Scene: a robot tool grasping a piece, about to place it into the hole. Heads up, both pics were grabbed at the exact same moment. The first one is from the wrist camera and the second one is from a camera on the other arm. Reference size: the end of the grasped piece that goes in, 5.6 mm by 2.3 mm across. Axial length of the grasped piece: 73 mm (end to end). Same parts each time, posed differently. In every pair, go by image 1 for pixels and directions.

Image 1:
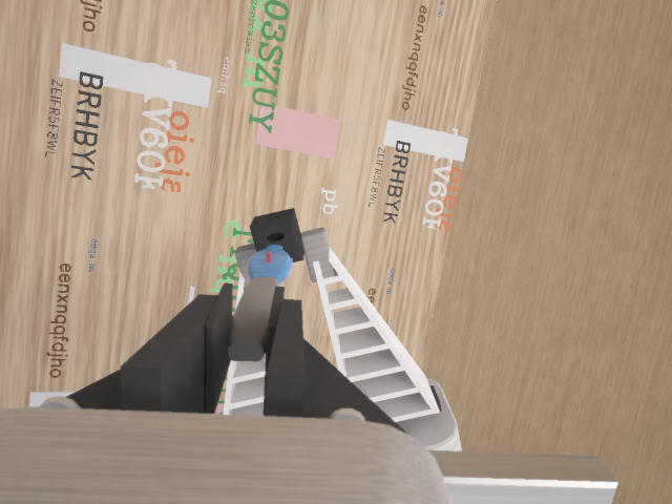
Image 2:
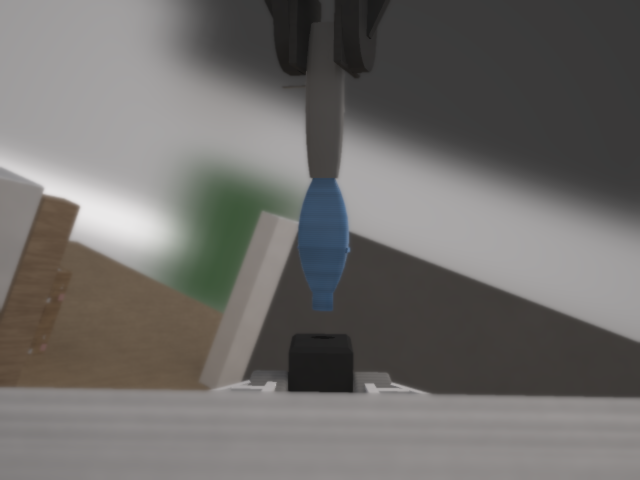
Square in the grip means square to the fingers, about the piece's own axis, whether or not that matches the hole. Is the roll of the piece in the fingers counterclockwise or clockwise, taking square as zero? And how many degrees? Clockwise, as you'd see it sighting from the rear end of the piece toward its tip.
3° counterclockwise
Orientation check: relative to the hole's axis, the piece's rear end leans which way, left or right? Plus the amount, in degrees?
0°
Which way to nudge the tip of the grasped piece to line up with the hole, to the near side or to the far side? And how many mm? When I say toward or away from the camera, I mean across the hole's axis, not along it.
1.5 mm to the near side
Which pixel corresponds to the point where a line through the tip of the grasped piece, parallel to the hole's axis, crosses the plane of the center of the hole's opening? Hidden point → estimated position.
(276, 241)
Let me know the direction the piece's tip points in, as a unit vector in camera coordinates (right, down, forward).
[-0.04, -0.30, 0.95]

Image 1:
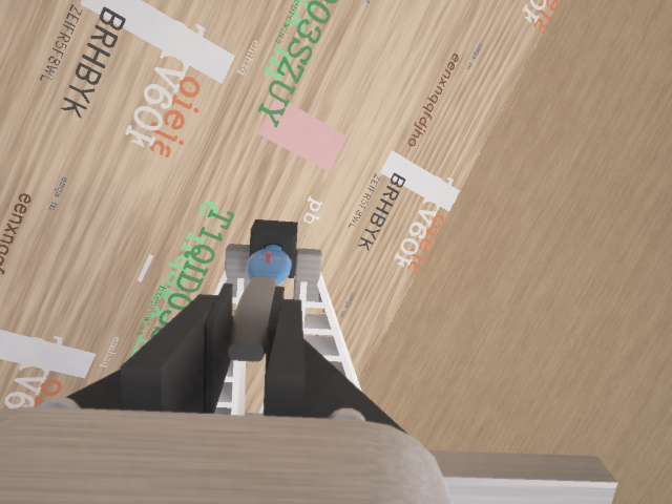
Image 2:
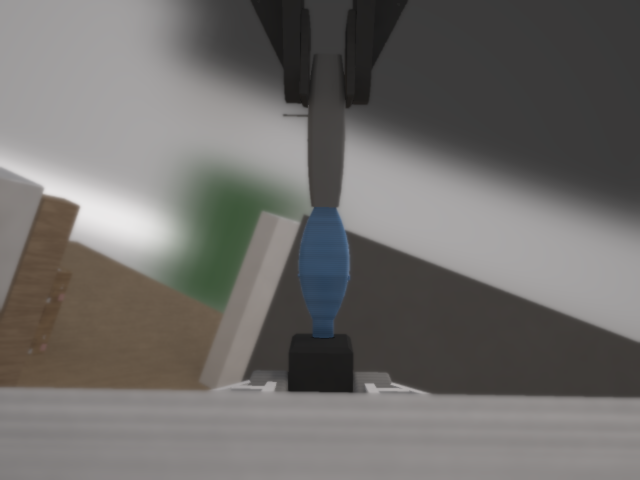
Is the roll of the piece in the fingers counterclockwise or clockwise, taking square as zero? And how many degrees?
0°
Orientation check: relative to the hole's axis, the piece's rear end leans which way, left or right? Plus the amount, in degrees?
0°
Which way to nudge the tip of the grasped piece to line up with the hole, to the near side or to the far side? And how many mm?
0.0 mm
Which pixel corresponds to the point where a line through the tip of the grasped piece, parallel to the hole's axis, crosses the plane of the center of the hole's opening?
(273, 247)
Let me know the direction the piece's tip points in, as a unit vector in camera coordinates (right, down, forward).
[-0.05, -0.30, 0.95]

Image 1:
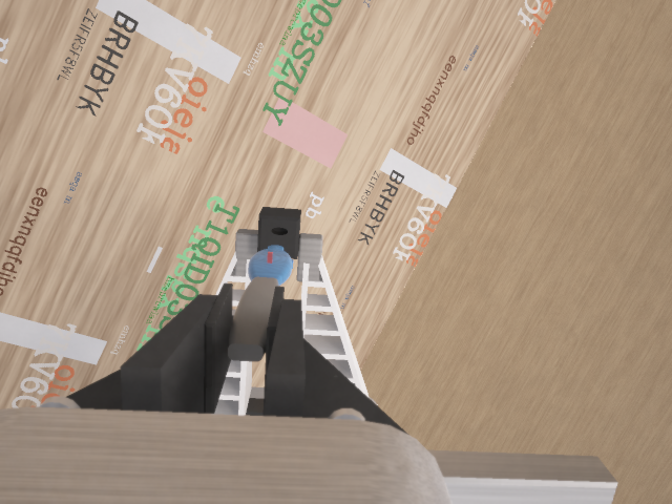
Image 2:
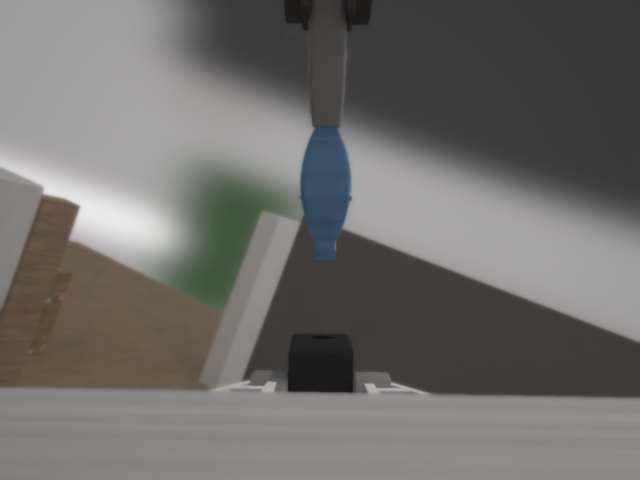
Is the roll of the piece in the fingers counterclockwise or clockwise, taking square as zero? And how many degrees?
0°
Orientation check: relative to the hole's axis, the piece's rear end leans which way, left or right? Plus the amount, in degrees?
0°
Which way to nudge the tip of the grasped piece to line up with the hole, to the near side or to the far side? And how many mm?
0.2 mm to the near side
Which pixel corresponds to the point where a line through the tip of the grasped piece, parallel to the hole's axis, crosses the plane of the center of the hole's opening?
(280, 232)
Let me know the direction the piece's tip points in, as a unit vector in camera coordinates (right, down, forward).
[-0.04, -0.30, 0.95]

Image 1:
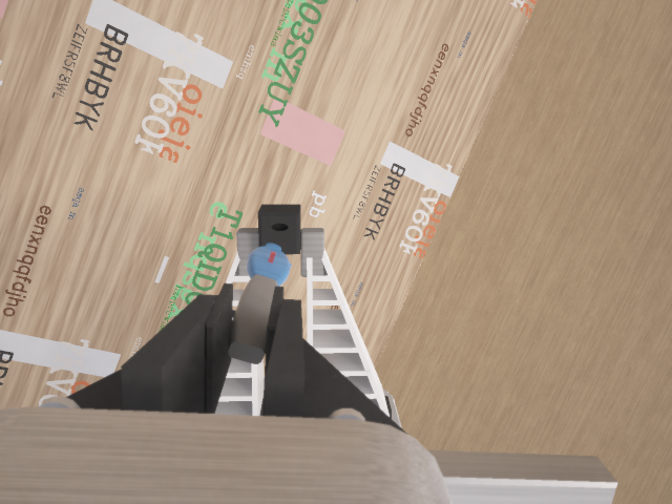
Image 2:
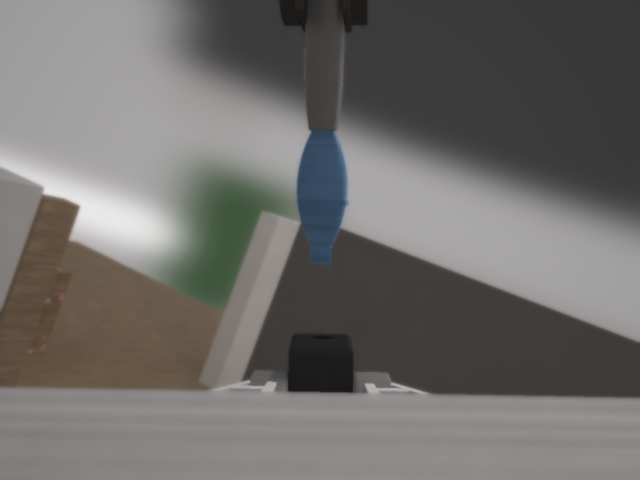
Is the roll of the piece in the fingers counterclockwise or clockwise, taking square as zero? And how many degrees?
15° clockwise
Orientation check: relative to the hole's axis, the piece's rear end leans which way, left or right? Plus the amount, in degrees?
0°
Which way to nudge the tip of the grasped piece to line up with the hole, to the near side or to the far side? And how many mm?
2.0 mm to the near side
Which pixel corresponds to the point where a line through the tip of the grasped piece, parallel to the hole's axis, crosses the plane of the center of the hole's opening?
(277, 231)
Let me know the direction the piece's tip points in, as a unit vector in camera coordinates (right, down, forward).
[-0.05, -0.30, 0.95]

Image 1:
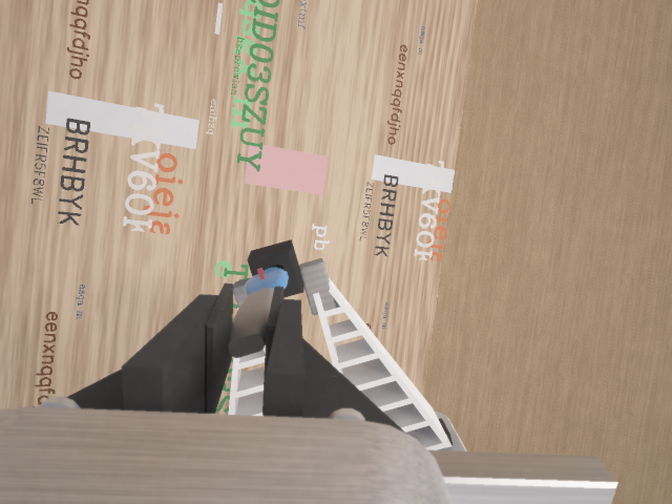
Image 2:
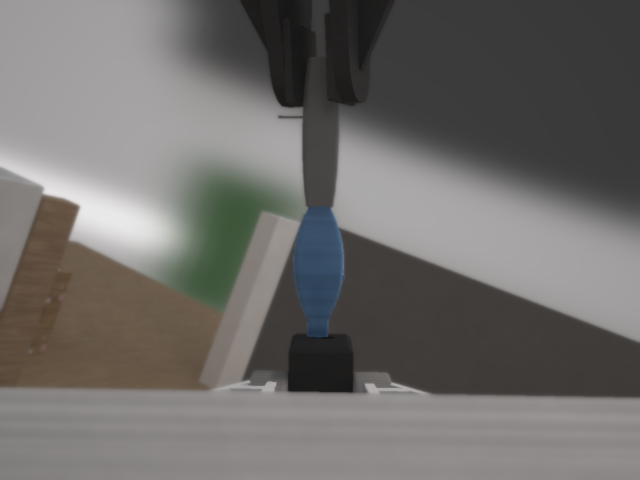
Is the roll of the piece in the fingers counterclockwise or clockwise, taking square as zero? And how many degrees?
21° counterclockwise
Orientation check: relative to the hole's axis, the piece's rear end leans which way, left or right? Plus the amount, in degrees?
1° left
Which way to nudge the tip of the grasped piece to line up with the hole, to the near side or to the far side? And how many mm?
0.6 mm to the near side
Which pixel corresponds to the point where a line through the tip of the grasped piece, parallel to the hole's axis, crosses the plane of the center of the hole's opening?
(270, 270)
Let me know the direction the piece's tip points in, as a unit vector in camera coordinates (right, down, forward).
[-0.07, -0.17, 0.98]
